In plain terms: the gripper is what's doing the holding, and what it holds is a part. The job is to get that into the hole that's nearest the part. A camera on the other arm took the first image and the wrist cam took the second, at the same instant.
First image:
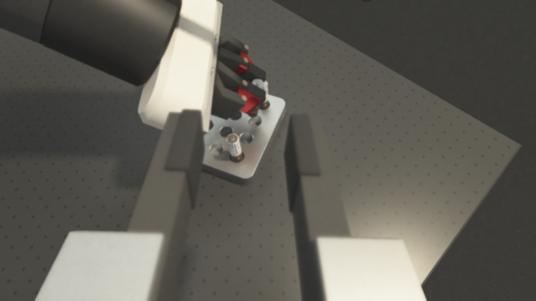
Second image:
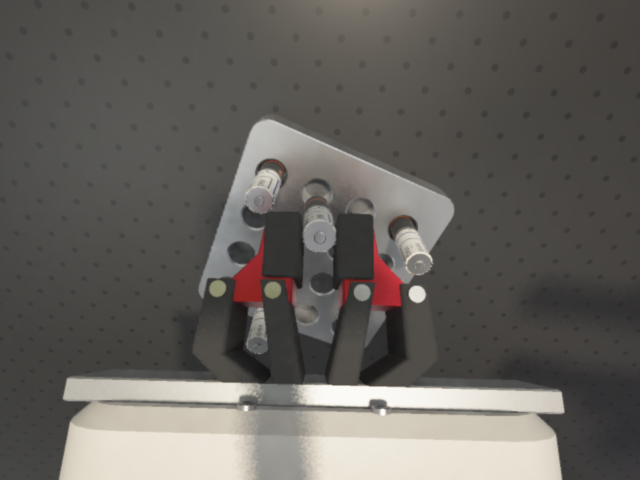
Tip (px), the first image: x=252, y=113
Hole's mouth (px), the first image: x=255, y=120
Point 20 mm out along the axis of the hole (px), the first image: x=253, y=108
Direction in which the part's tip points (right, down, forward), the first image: [-0.14, 0.44, 0.89]
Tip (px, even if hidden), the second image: x=316, y=207
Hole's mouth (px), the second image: x=317, y=193
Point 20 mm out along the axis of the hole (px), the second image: x=316, y=210
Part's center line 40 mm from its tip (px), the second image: x=319, y=233
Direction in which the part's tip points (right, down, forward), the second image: [-0.03, -0.28, 0.96]
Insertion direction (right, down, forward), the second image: [0.01, -0.46, 0.89]
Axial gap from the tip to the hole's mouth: 12.9 mm
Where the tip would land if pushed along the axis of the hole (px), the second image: x=317, y=197
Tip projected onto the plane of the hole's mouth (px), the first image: x=253, y=120

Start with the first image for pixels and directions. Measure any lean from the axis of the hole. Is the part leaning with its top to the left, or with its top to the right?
Top to the right

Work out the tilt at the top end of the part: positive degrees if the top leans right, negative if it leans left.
+10°

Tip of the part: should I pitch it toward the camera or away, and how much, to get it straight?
Toward, 3°

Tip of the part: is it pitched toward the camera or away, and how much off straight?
Away, 3°

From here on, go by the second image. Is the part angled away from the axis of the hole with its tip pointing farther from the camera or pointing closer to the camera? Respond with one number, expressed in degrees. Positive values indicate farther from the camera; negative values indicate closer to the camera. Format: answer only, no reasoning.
11

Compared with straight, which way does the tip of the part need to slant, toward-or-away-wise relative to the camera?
Toward the camera
